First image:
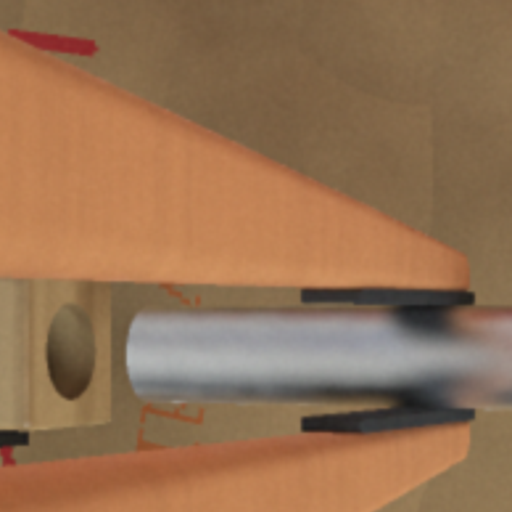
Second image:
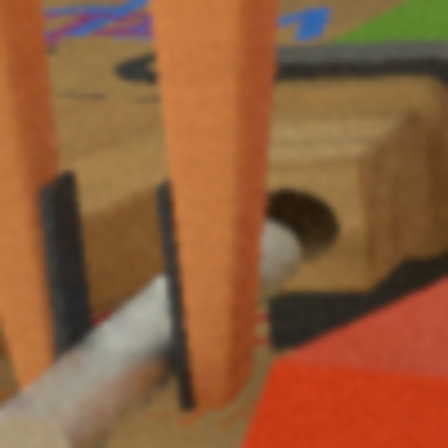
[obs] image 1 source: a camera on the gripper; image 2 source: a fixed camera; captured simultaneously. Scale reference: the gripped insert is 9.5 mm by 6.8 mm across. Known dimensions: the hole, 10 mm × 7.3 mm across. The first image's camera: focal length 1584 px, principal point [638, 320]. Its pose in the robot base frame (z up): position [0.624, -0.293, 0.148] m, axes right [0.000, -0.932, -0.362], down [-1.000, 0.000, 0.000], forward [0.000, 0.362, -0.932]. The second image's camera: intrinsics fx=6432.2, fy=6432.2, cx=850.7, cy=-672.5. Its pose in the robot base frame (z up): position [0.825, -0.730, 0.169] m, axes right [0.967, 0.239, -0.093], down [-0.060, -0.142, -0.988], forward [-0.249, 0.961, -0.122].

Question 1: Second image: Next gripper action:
It's lined up and straight, so guide it straight in.
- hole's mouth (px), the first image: [71, 351]
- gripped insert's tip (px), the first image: [149, 354]
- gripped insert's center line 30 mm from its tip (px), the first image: [413, 356]
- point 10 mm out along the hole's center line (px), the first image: [151, 352]
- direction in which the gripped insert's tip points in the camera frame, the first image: [-0.93, 0.00, 0.36]
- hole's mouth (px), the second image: [288, 226]
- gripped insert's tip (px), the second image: [252, 255]
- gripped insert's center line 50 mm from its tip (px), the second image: [57, 423]
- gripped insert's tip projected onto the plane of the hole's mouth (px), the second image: [286, 226]
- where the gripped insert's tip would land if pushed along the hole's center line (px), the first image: [71, 353]
